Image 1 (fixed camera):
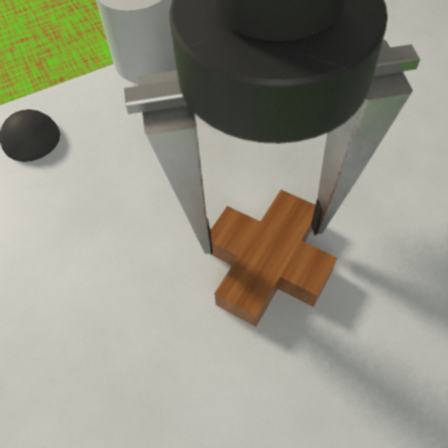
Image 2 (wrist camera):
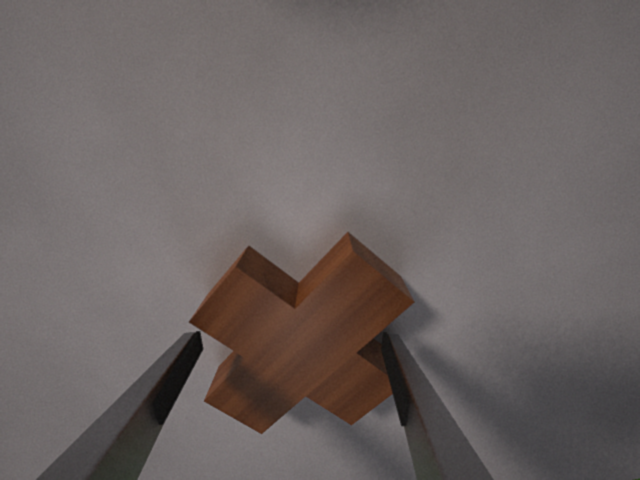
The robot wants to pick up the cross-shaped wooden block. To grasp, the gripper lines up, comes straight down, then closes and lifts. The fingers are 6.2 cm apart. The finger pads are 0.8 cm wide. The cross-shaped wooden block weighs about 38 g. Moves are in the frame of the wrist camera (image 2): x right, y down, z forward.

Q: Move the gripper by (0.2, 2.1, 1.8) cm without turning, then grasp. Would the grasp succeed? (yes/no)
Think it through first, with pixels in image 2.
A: Open fingertips: (224, 374) and (376, 375)
Their height above the table: 0.8 cm
Way in: a finger hits the cross-shaped wooden block at (384, 388).
Answer: no

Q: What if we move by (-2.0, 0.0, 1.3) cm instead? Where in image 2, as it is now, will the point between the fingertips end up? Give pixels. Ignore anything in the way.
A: (244, 329)
